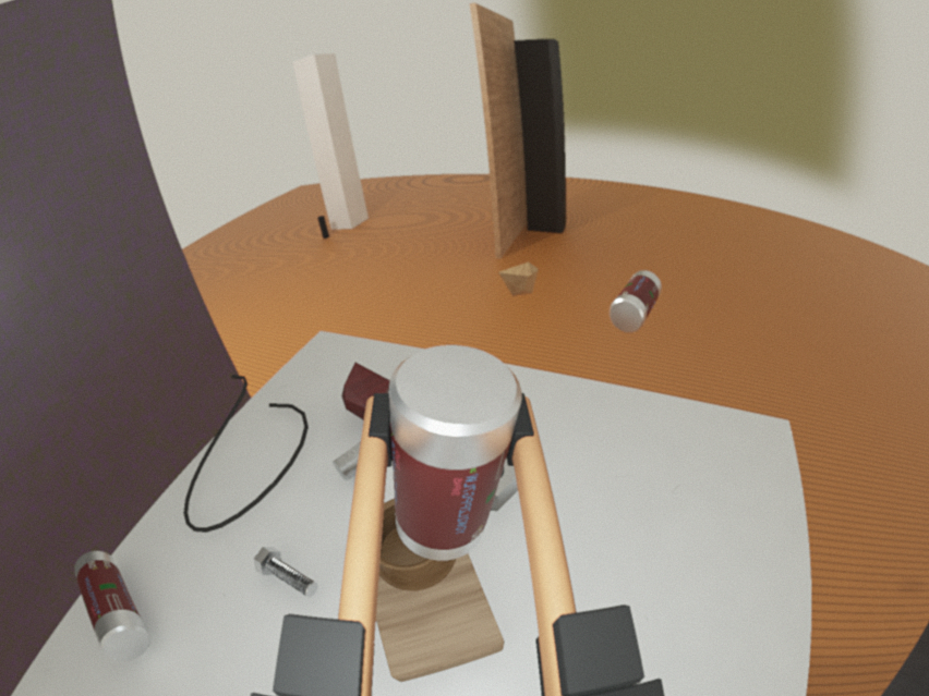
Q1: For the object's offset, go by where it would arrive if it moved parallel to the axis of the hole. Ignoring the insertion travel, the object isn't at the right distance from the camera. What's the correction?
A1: Move it farther from the camera.

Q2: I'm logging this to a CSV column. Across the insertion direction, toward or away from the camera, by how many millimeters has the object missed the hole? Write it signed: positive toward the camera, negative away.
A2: 22.2

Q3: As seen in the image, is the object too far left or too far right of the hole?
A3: Too far right

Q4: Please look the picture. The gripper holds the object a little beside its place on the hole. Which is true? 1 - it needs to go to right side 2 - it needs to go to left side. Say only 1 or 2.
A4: 2

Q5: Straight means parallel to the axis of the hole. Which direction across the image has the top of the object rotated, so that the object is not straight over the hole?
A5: Right
